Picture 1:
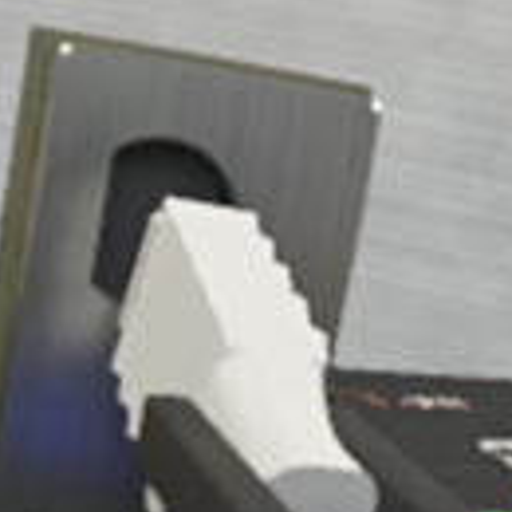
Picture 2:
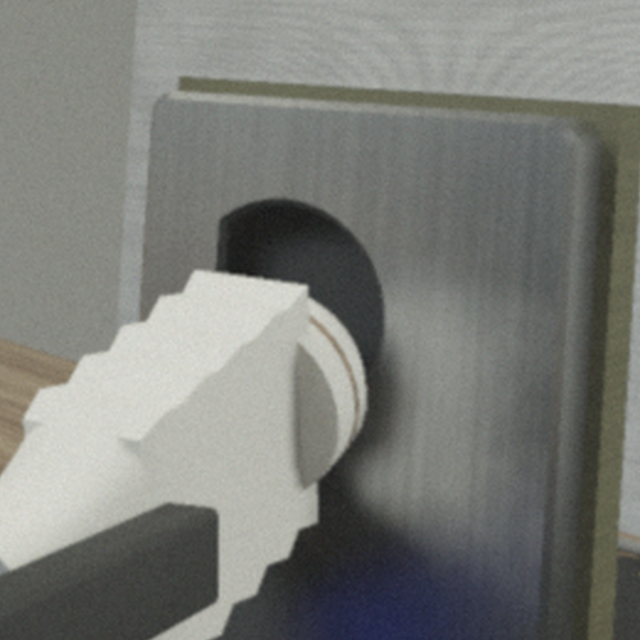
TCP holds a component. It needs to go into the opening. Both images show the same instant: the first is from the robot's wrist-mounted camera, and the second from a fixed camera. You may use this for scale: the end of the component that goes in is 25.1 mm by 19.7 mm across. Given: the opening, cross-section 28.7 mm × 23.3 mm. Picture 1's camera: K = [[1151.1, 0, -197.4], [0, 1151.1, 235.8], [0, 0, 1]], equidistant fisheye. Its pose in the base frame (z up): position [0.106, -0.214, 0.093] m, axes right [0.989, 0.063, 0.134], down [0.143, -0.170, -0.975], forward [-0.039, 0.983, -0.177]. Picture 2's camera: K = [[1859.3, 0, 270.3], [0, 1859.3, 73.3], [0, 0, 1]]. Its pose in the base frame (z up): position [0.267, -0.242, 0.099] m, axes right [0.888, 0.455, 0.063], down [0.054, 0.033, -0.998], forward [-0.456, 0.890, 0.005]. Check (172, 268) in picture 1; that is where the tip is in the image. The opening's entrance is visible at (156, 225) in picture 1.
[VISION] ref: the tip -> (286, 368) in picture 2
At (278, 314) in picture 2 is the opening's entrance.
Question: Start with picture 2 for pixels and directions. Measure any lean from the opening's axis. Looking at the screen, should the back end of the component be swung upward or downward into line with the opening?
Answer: upward

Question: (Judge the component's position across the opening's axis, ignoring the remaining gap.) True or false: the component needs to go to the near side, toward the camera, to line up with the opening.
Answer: False

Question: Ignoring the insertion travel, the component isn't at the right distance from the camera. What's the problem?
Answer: It's too close to the camera.

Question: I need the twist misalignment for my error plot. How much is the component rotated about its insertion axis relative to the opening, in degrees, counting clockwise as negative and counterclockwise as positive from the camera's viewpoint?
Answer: -2°

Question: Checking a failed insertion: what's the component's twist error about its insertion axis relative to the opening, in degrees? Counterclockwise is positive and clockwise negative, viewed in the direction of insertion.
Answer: -2°
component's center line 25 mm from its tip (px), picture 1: (204, 348)
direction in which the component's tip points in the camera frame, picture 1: [0.08, -0.46, 0.88]
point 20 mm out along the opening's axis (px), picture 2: (205, 327)
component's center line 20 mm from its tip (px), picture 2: (215, 435)
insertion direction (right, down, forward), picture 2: [0.45, 0.03, 0.89]
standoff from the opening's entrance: 0.34 cm
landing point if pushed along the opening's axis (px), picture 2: (298, 365)
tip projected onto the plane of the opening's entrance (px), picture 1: (167, 264)

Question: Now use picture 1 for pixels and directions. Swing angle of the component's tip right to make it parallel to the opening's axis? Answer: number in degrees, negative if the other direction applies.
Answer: -1
